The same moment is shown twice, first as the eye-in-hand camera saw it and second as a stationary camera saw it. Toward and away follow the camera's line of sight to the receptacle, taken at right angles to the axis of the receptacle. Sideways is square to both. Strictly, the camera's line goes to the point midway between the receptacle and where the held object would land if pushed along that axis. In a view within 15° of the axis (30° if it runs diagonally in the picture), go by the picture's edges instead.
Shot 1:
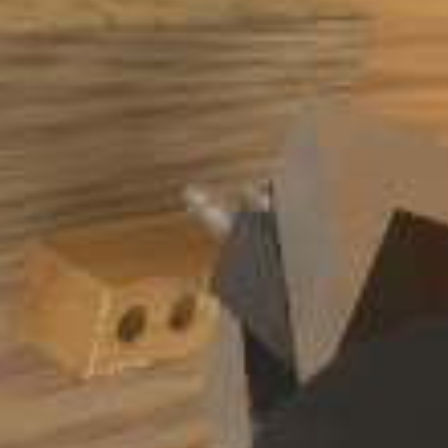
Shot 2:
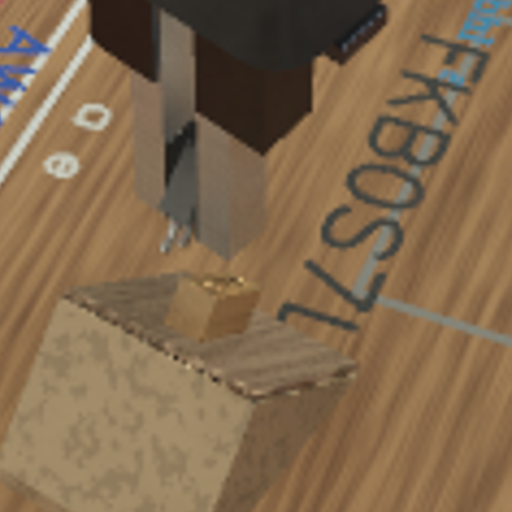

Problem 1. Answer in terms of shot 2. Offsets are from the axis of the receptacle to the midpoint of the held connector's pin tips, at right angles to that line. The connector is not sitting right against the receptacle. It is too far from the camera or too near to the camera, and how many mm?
Too far from the camera, by 7.9 mm.
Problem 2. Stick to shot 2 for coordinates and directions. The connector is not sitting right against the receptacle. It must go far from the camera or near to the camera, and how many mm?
Near to the camera, by 7.9 mm.
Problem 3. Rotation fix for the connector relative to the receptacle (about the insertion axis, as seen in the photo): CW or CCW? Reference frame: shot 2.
CCW
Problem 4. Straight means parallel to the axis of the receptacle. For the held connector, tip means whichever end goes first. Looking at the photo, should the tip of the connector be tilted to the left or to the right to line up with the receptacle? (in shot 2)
To the right.
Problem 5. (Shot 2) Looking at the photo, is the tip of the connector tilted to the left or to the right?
To the left.
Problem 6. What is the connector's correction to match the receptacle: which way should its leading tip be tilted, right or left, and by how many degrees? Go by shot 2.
Right, 2 degrees
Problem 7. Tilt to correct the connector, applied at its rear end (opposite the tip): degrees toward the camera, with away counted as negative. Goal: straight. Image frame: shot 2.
-10°
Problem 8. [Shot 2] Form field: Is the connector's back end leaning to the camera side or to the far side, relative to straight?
The back end leans 10° to the camera side.
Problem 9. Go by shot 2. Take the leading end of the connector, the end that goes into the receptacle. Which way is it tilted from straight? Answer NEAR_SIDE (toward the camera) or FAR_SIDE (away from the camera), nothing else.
FAR_SIDE
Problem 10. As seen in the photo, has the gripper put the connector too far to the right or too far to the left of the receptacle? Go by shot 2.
It has put it too far to the left.
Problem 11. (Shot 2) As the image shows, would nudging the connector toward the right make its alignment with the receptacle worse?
No
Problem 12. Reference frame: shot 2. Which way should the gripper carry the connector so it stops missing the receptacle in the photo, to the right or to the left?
It should carry it to the right.
